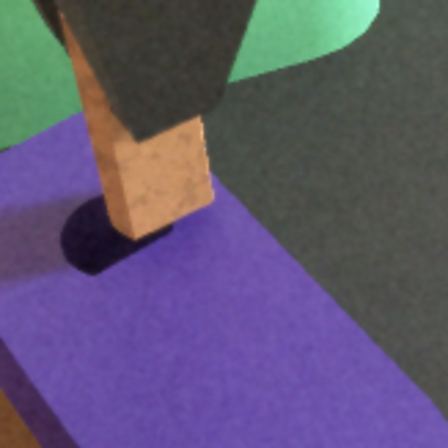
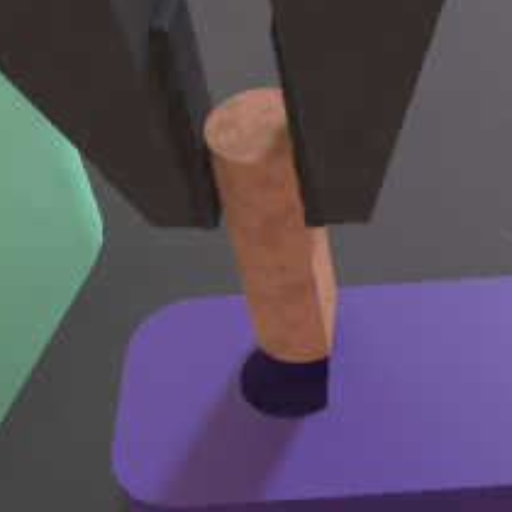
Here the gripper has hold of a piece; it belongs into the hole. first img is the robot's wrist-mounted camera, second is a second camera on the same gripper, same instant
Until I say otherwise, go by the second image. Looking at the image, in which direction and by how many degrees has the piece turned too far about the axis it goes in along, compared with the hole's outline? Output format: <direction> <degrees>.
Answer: clockwise 3.9

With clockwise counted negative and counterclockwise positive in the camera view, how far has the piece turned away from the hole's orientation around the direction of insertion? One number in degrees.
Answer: -3.9°

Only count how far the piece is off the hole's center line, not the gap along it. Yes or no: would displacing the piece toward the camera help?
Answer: Yes

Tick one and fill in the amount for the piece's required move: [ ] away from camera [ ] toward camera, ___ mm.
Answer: Toward camera, 6 mm

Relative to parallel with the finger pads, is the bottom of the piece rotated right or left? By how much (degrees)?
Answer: 0.0 deg
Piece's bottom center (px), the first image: (160, 202)
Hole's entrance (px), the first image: (116, 233)
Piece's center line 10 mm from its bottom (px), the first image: (149, 148)
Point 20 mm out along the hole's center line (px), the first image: (87, 126)
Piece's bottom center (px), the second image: (304, 324)
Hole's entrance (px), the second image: (295, 374)
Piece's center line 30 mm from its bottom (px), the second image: (269, 154)
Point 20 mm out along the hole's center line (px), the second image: (272, 271)
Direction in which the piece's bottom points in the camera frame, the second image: [0.05, 0.65, 0.76]
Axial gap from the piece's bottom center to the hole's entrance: 3 mm
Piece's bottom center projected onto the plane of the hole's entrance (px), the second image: (307, 337)
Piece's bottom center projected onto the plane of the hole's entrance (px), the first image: (163, 216)

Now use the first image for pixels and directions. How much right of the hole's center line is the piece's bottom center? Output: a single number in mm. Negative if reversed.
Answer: 7

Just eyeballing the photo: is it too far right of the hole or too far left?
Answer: It's too far right.

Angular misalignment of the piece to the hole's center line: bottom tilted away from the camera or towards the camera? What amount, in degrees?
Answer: Towards, 0.6 deg
